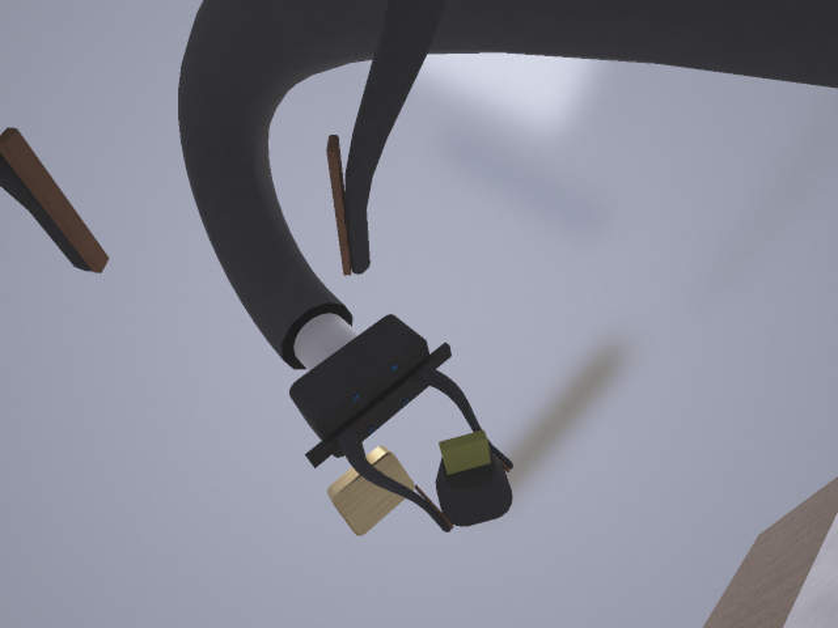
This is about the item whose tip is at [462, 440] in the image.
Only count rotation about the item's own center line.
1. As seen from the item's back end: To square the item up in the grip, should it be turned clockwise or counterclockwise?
clockwise
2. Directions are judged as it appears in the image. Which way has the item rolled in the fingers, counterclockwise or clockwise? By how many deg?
clockwise, 29°
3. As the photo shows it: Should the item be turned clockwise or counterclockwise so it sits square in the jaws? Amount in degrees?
counterclockwise, 29°
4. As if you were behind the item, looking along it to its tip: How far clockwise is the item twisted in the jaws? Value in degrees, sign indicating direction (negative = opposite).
-29
